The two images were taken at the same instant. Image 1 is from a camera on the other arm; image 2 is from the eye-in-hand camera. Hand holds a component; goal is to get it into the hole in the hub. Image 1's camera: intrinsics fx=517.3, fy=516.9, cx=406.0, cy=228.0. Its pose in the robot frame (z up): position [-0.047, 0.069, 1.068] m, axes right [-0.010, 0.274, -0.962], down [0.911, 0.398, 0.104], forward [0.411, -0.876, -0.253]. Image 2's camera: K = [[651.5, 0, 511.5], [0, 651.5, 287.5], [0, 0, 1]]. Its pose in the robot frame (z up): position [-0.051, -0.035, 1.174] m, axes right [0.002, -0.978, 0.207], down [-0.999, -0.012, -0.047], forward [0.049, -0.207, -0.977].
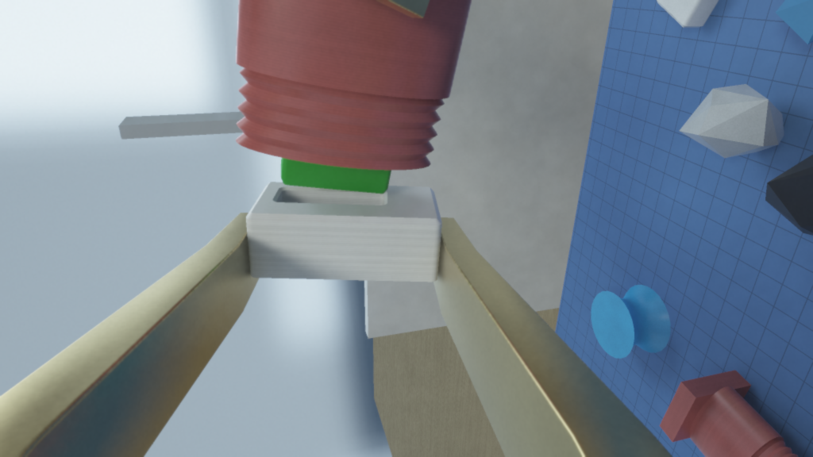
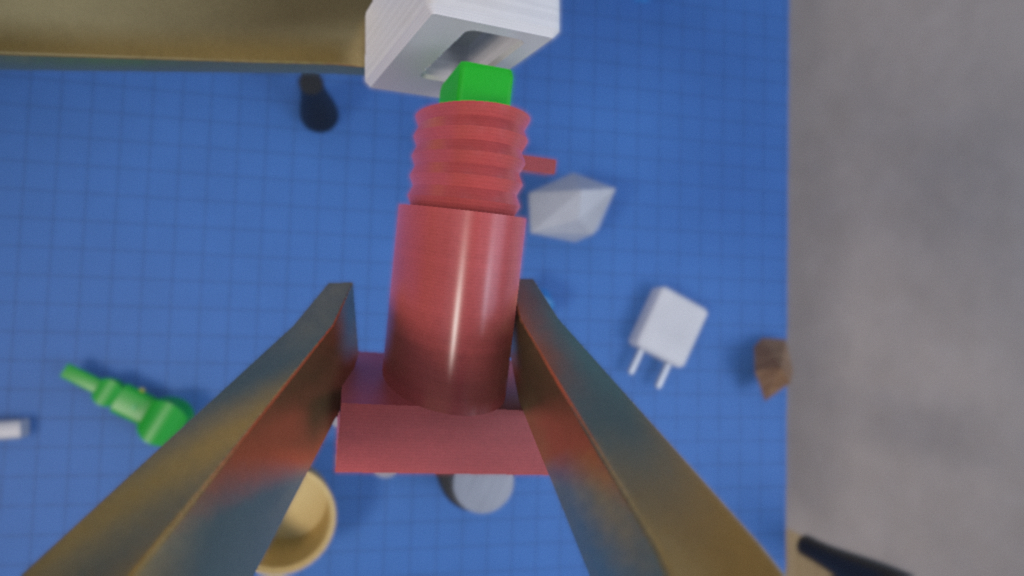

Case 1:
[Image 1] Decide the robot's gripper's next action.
Swing the component's back end 8 deg to the left and 4 deg further from the camera, pivoting on its tip. Twist it 11 deg clockwise, as seen from its back end. Shift the component 0.14 cm nearer to the camera. Then guide it straight in.

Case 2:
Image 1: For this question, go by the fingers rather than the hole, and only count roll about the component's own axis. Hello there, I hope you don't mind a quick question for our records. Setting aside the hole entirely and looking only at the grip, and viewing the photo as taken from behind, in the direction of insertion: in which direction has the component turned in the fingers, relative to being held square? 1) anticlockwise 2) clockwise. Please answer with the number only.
2

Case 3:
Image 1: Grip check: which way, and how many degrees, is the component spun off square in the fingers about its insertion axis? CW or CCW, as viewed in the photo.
CW 10°
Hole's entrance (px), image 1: (331, 195)
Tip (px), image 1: (333, 182)
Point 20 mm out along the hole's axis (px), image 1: (330, 115)
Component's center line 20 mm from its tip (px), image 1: (344, 103)
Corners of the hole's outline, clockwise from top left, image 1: (282, 187), (384, 190), (384, 204), (274, 201)
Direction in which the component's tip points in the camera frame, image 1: [-0.19, 0.88, 0.43]
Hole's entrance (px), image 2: (468, 60)
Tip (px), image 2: (474, 78)
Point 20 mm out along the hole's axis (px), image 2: (467, 164)
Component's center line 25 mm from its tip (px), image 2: (460, 207)
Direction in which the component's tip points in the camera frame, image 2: [0.12, -0.99, -0.10]
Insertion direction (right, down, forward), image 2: [0.01, -1.00, 0.01]
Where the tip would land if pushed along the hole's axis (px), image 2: (474, 62)
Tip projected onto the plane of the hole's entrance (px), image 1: (333, 193)

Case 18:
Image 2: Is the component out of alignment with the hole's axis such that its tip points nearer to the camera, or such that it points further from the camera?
Nearer
